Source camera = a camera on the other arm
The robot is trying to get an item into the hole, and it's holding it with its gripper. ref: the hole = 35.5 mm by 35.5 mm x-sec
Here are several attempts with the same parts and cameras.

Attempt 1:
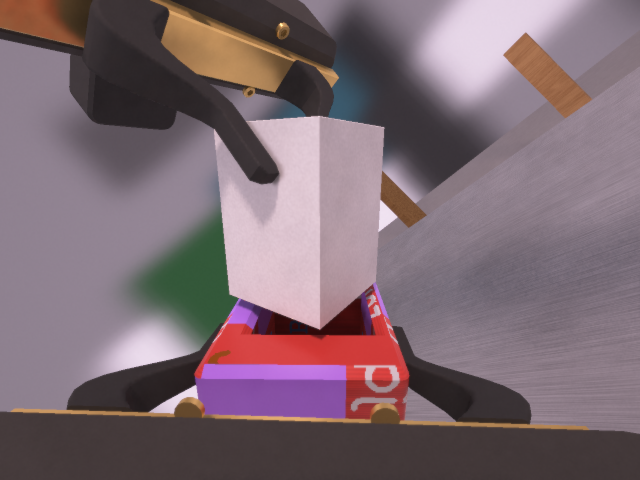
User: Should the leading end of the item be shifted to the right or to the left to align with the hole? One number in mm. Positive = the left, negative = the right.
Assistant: -3
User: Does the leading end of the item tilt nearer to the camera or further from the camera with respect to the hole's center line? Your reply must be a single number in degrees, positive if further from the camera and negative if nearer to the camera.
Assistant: 0
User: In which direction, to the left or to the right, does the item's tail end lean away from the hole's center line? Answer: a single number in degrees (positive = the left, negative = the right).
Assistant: 0
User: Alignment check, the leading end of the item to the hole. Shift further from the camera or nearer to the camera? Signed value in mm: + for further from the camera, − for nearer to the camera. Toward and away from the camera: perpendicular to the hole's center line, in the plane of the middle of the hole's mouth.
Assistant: 0
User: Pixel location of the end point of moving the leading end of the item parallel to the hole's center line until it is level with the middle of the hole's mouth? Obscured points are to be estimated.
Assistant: (306,299)

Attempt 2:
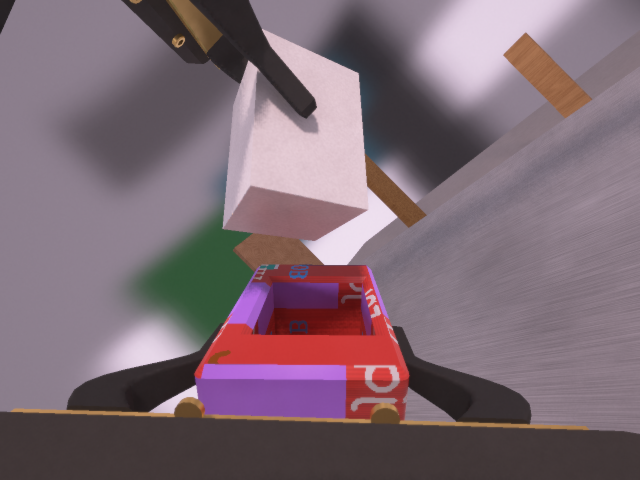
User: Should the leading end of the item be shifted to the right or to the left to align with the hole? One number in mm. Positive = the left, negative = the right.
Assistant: -8
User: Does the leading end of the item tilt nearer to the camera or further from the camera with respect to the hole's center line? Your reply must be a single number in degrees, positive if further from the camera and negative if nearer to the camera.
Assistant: -34
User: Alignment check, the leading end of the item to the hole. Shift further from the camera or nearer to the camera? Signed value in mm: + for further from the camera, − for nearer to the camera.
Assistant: -1
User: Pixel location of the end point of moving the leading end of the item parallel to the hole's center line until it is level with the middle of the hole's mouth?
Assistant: (292,299)

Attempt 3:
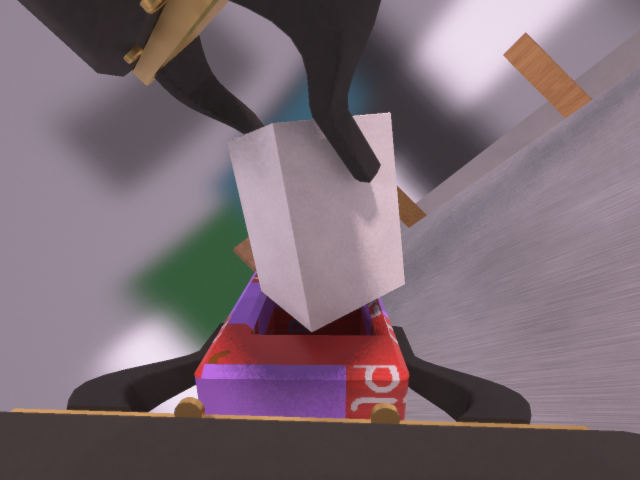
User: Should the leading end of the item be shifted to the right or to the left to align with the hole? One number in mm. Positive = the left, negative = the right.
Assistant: +5
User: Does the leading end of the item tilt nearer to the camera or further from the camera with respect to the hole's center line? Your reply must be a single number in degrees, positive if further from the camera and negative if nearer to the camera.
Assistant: 0
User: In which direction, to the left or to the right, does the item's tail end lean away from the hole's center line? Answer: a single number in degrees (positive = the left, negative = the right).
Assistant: +9
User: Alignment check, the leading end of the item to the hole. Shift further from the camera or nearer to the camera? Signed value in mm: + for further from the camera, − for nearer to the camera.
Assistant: 0
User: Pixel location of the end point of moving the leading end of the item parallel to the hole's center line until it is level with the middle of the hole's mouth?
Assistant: (329,299)

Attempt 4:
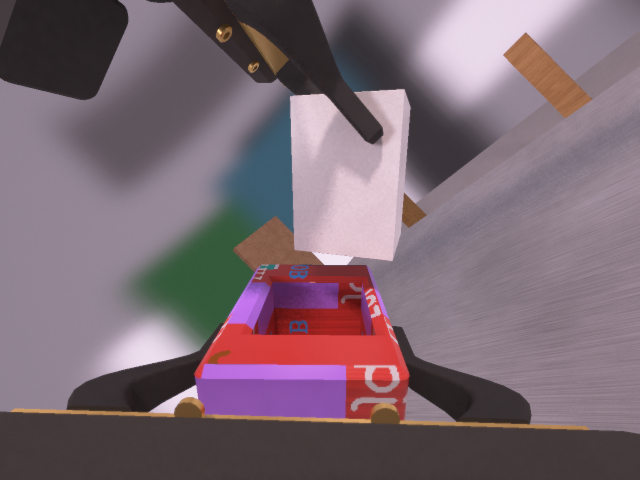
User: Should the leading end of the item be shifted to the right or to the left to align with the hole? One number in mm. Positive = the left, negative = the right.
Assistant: +13
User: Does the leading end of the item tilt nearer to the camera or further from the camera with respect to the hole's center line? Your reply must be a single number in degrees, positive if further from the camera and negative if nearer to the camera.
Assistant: 0
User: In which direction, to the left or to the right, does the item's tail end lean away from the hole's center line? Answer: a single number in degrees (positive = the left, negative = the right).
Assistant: 0
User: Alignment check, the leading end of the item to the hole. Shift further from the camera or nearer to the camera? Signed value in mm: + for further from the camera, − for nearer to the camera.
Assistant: -23
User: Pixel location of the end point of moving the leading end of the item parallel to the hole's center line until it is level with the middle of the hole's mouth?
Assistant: (351,273)

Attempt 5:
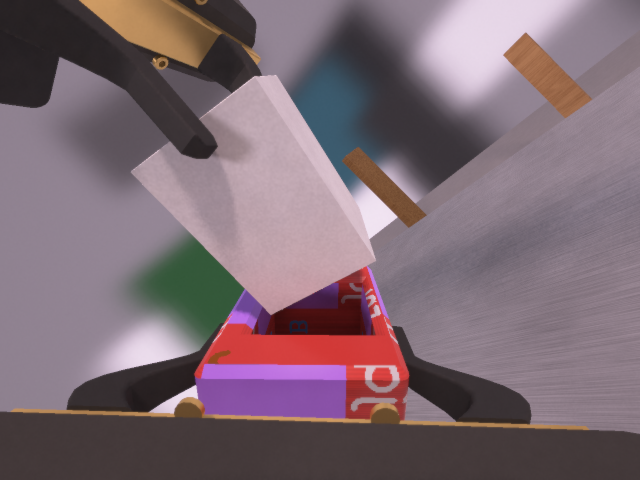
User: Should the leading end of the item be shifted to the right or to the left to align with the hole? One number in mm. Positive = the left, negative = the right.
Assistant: +2
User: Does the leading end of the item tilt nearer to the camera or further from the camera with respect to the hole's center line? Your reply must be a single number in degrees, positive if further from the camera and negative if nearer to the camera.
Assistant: +13
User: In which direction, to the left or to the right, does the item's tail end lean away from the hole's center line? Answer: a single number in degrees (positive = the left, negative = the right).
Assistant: +33
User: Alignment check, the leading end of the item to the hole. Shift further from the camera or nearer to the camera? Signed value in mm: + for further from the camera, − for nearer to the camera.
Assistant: -2
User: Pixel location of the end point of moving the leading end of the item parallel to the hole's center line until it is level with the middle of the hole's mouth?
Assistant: (320,297)

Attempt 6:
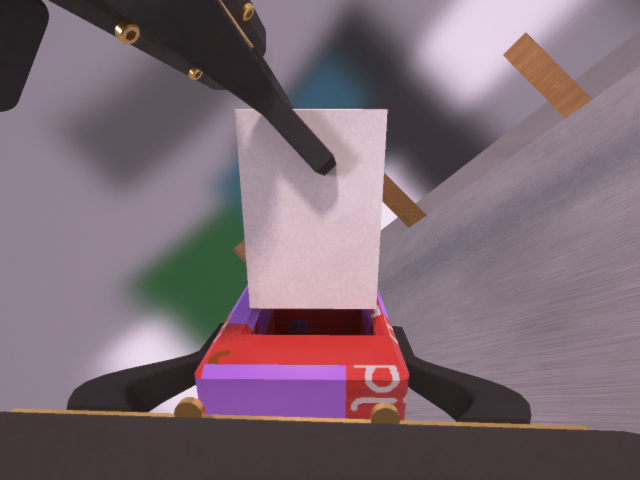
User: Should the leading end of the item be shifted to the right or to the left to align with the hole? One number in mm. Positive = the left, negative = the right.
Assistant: 0
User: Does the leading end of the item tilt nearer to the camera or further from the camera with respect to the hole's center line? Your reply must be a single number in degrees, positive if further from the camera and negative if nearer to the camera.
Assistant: 0
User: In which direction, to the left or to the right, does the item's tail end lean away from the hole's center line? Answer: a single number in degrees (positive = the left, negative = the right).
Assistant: 0
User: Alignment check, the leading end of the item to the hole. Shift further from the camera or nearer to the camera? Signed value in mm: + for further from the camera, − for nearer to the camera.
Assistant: 0
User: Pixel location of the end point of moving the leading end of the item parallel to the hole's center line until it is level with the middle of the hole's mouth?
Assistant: (315,299)
